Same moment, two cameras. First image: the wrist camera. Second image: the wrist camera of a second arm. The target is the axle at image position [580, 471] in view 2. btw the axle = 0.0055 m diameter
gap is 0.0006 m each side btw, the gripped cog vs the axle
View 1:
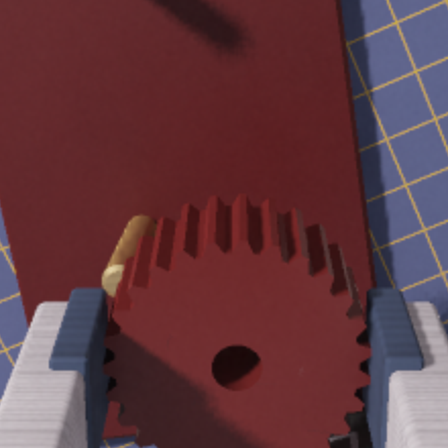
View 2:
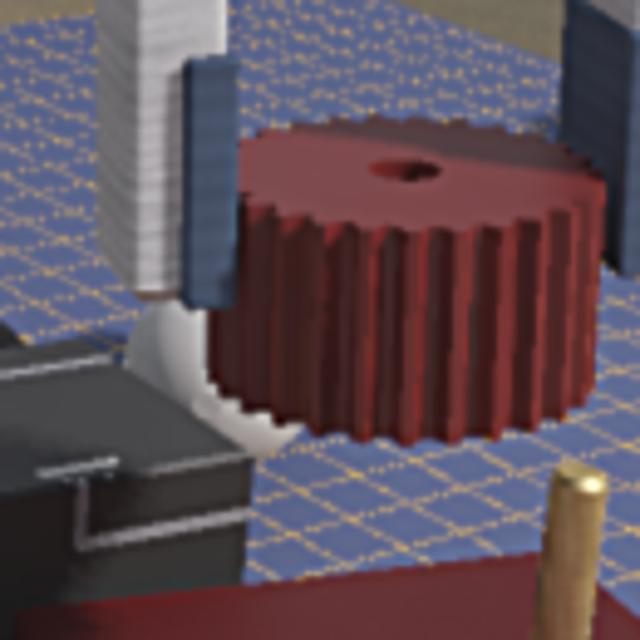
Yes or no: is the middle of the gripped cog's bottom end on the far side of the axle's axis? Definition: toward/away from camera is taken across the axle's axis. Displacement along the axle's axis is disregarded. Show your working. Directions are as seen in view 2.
View 2: leading end at (398, 374), axle at (580, 471)
View 1: leading end at (236, 309), axle at (118, 283)
Let g be the gap along the axis, d the offset away from view 2's camera, and s the offset to the right in view 2
s ≈ -17.5 mm
In view 2 it looks 6.5 mm out along the axis: 0.92 g + 0.38 d + 0.01 s = 6.5
In view 1 it looks -3.4 mm out along the axis: 0.37 g + 0.93 d + 0.03 s = -3.4
Solving: g = 10.2 mm, d = -7.2 mm
Final answer: no

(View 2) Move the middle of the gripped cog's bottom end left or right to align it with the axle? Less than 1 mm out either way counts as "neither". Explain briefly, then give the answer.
Leading end at (398, 374), axle at (580, 471)
Gap along the axis ≈ 10.1 mm
Pushed straight on, it lands at (387, 476)
Its miss has a component of 191.0 px left
Scale that way ≈ 10.92 px/mm
Offset = 191.0 / 10.92 = 17.5 mm
Final answer: right

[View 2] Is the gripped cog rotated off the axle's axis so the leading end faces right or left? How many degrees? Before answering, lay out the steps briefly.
Leading end at (398, 374)
10 mm back along its center line: (401, 270)
If it were straight, that would be at (409, 271)
The difference has a component of 7.6 px left
At about 11.16 px/mm, that's 7.6 / 11.16 = 0.7 mm
Its rear end leans asin(0.7 / 10) = 4° that way, so its leading end points right
Final answer: right, 4 deg
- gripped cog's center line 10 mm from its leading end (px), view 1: (236, 338)
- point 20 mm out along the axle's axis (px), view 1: (97, 331)
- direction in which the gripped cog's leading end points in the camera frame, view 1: [0.00, -0.38, 0.93]
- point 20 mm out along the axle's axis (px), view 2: (605, 270)
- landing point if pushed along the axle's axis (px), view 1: (240, 286)
